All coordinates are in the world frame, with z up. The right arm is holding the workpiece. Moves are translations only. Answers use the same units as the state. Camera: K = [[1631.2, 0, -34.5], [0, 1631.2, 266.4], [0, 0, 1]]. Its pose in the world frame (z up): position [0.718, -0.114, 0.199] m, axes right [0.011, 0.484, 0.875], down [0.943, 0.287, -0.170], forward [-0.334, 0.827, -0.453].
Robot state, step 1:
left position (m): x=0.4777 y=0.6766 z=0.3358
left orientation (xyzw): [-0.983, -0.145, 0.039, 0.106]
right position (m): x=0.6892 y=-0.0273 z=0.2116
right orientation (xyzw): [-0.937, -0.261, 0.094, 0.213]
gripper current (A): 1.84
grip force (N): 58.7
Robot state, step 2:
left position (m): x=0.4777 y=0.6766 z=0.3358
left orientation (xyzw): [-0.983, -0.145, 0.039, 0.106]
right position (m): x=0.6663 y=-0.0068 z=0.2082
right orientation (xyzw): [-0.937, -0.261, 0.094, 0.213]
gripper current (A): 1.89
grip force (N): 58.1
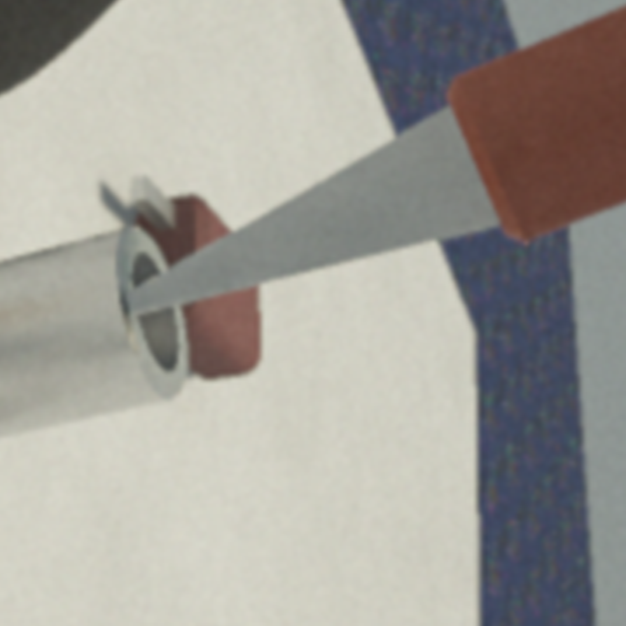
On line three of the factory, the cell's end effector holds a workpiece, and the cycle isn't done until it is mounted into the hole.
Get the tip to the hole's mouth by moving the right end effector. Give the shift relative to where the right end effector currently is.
x=-0.0012 y=0.0061 z=-0.0006
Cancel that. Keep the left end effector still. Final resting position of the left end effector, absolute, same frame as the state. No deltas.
x=0.4777 y=0.6766 z=0.3358
